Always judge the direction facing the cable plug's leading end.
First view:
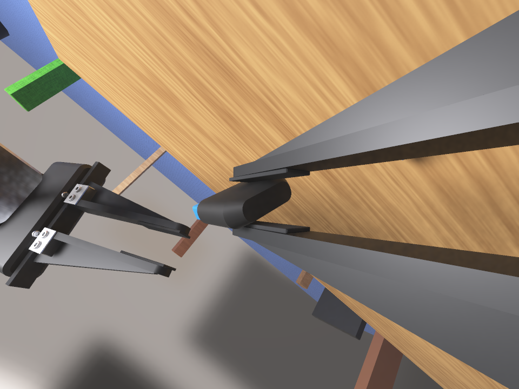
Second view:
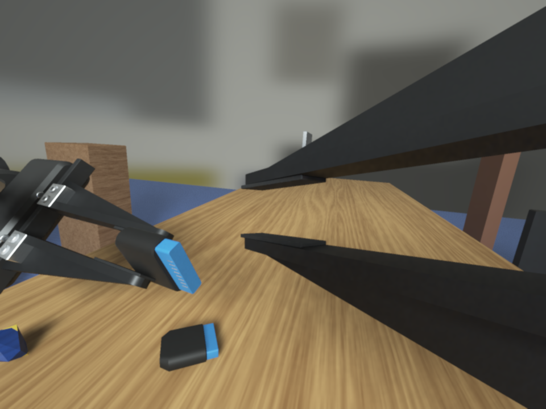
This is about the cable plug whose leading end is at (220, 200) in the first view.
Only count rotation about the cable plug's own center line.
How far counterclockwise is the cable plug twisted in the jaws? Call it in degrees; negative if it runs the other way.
-24.8

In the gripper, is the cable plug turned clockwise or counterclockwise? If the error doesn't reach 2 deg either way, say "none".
clockwise

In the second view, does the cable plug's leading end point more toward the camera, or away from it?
toward
